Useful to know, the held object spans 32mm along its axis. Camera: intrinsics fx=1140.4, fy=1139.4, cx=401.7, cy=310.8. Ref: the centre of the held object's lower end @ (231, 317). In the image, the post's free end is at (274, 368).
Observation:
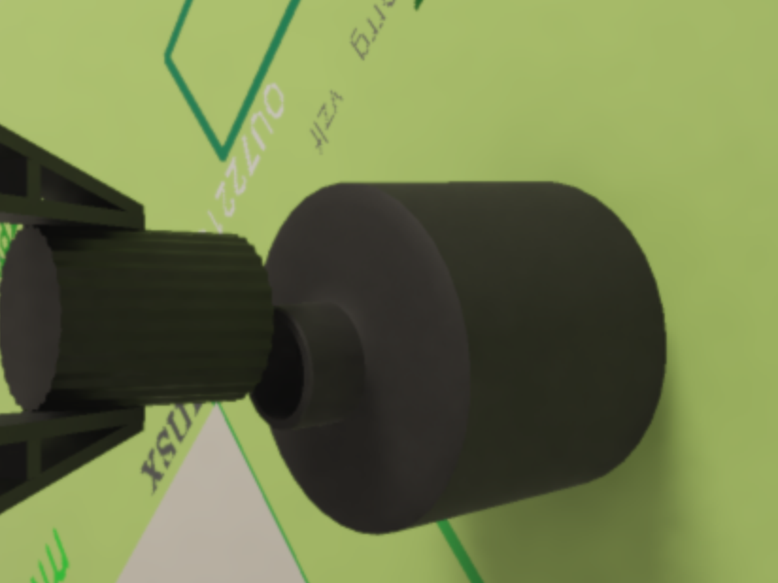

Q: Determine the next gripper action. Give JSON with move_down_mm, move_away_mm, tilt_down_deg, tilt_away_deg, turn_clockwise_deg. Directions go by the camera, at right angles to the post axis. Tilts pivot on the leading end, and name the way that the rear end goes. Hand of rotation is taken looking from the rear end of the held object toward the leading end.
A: {"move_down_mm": 8.6, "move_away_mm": -5.2, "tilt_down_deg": 5, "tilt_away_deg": -2, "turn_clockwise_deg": 0}
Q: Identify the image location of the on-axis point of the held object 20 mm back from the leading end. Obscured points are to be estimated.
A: (108, 318)
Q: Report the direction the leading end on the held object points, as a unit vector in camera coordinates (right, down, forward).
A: [0.80, 0.00, 0.60]
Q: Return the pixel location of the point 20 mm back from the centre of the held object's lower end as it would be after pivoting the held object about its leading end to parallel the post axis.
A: (111, 328)
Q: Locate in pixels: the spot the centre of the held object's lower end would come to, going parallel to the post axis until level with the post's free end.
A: (250, 315)
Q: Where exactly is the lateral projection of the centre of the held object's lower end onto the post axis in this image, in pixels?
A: (254, 371)
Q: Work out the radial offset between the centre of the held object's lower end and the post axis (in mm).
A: 10 mm
